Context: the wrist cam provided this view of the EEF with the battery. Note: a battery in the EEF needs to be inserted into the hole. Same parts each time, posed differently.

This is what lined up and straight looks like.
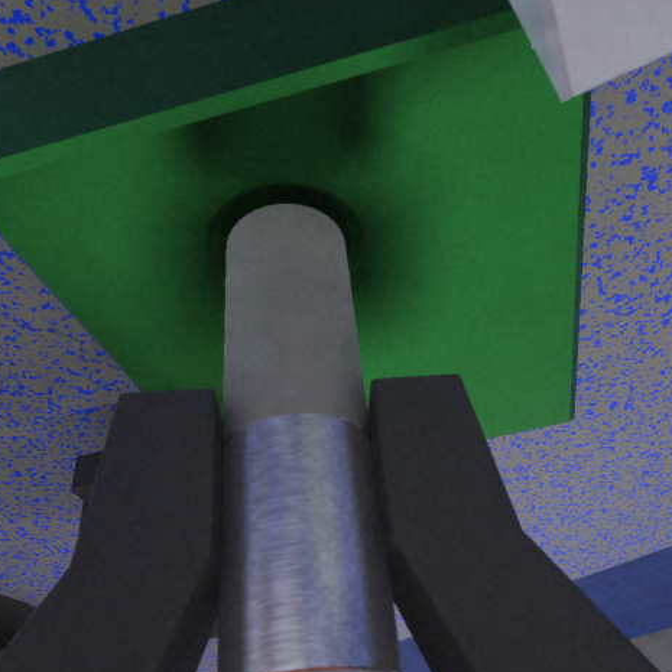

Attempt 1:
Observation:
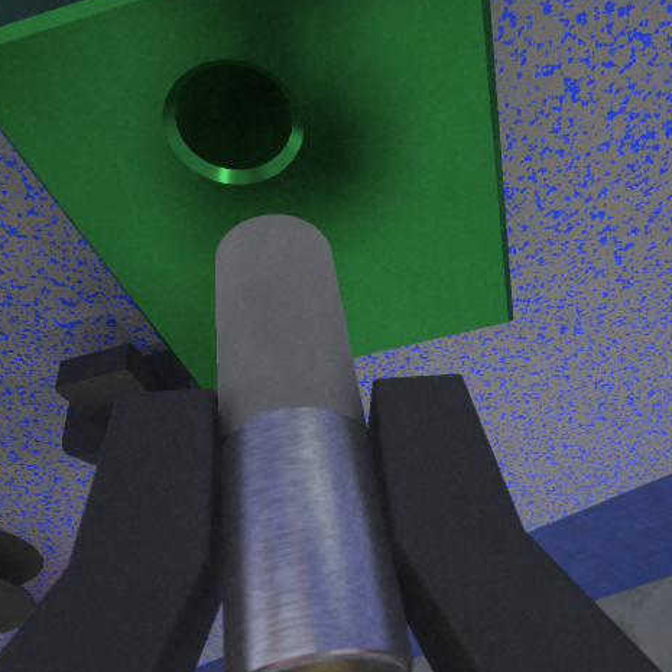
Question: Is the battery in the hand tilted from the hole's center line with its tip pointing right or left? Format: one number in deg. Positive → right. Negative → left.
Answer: -2

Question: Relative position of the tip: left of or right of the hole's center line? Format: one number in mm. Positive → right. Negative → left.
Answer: 4.9

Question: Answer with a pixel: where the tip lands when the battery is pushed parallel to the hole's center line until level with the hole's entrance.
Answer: (269, 148)

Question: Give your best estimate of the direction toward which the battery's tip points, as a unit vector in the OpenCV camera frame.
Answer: [-0.15, -0.75, 0.65]

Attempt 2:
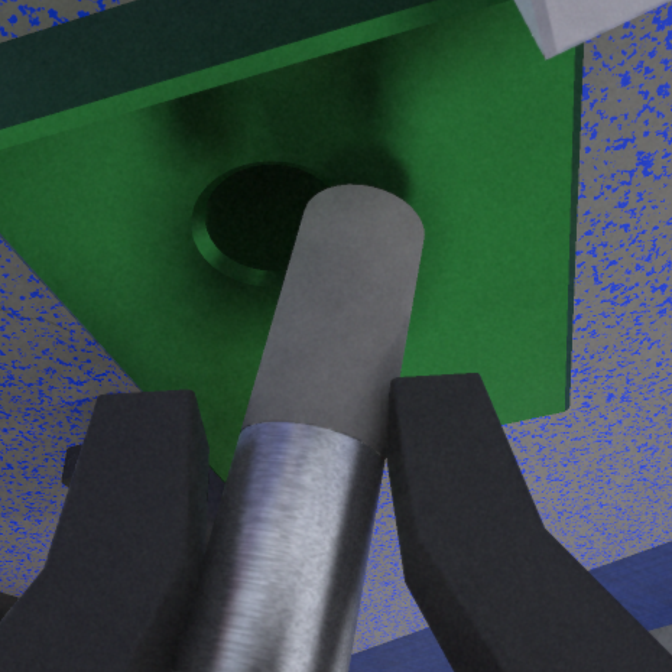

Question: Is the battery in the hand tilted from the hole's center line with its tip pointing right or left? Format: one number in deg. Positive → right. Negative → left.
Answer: 17

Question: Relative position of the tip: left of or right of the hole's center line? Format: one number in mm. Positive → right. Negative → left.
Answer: 10.6

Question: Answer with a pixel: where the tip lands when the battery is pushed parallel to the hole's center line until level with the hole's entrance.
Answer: (362, 214)

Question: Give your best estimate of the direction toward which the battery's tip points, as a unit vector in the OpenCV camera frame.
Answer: [0.18, -0.87, 0.46]

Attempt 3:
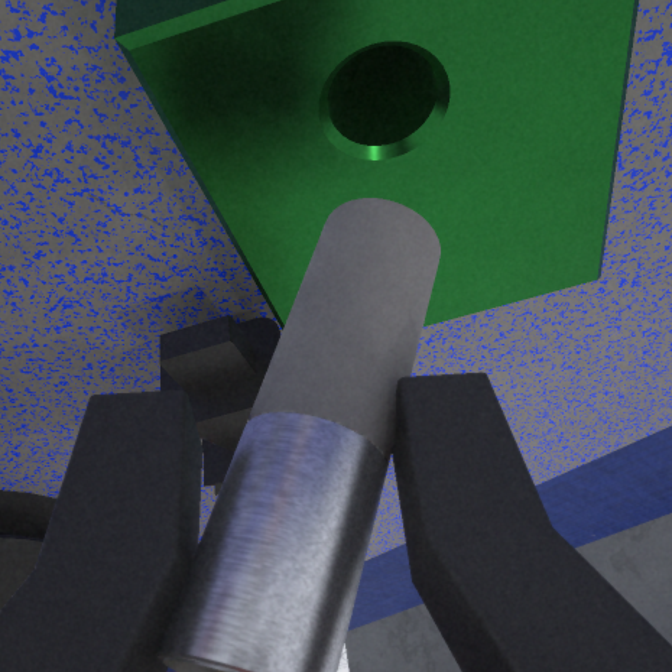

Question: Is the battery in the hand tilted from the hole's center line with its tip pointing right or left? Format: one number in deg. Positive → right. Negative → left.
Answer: 23

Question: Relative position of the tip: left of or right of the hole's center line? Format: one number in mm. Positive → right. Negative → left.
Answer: -5.1

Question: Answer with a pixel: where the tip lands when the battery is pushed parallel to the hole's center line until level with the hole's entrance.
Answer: (346, 101)

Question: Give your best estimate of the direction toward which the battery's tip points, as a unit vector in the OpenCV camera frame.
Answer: [0.24, -0.81, 0.54]

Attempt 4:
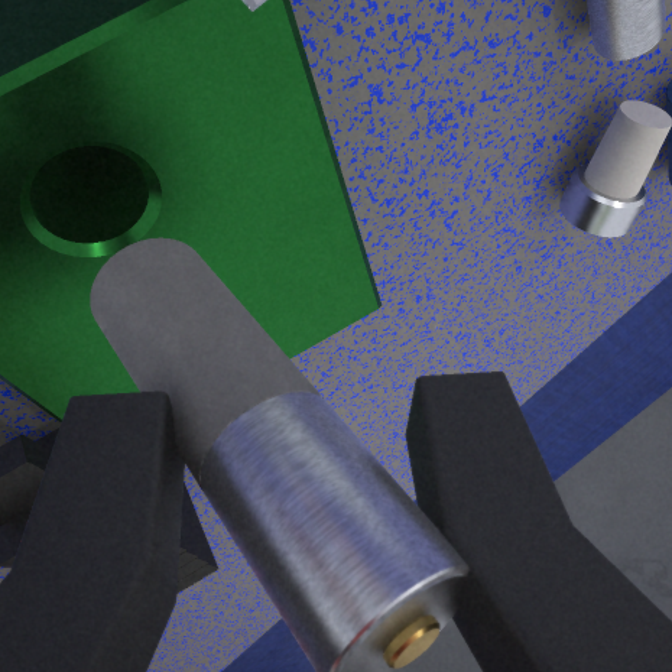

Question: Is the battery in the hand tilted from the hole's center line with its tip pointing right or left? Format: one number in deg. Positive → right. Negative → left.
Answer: -8

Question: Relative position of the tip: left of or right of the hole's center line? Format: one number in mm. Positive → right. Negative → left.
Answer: 2.0

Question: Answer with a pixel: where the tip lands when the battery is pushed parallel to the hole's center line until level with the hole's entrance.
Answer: (98, 175)

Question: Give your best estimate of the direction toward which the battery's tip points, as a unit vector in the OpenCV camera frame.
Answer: [-0.57, -0.60, 0.56]
